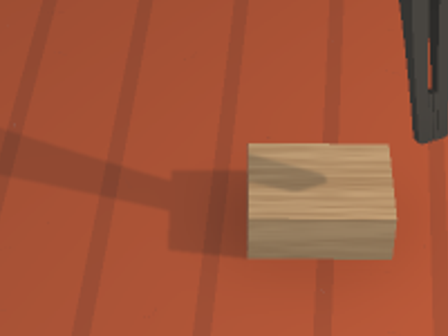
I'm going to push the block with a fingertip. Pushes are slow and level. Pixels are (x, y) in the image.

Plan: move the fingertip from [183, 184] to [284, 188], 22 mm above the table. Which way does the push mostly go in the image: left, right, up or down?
right

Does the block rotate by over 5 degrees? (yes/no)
no
